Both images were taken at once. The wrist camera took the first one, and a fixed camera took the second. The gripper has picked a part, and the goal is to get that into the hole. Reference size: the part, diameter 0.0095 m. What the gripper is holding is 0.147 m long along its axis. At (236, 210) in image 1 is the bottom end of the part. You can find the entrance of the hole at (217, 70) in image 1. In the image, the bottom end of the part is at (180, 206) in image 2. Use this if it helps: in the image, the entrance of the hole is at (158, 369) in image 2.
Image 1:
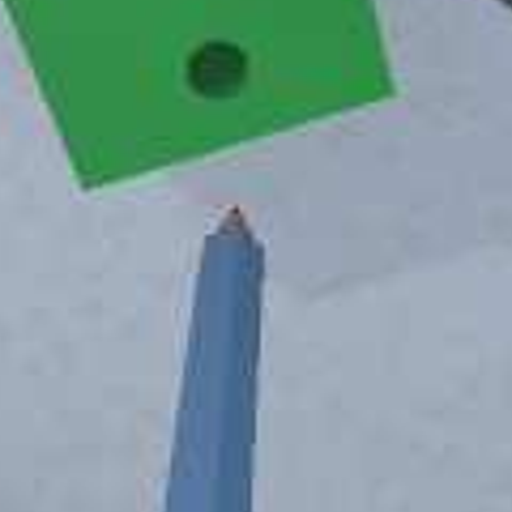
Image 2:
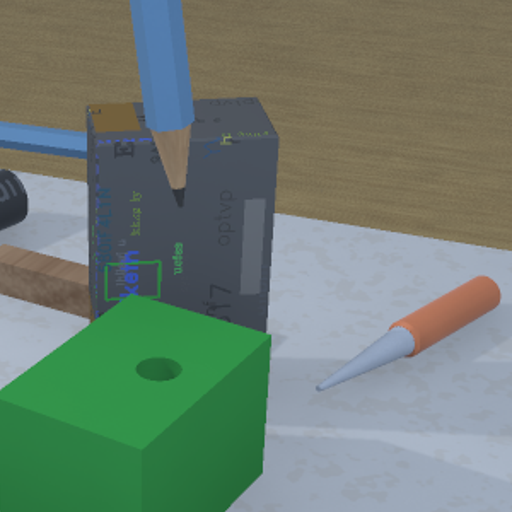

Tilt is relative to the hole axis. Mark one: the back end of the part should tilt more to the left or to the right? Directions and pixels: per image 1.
right

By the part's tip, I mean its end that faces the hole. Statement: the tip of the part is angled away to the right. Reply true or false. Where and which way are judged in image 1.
true

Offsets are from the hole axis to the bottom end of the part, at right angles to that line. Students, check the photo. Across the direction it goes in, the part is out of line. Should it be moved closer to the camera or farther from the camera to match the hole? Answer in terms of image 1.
Closer

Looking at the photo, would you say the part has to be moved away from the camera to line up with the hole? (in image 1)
No

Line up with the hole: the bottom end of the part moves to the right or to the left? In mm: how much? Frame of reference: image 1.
Left, 1.5 mm

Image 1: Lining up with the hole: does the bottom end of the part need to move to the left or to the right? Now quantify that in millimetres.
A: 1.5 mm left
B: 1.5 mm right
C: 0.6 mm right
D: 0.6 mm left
A

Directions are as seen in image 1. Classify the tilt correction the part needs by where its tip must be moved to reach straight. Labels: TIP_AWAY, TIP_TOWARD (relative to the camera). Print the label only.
TIP_TOWARD

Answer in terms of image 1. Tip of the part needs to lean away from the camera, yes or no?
No
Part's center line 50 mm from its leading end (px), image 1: (220, 371)
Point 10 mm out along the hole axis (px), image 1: (219, 97)
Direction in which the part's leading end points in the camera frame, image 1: [0.07, -0.54, 0.84]
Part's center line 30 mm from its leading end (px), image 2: (162, 58)
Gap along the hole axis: 38.9 mm
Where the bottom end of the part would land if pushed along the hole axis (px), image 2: (176, 373)
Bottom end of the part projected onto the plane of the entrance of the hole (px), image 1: (228, 92)

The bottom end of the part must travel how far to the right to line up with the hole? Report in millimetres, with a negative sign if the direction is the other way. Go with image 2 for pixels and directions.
-3.8

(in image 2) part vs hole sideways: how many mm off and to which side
3.8 mm, right
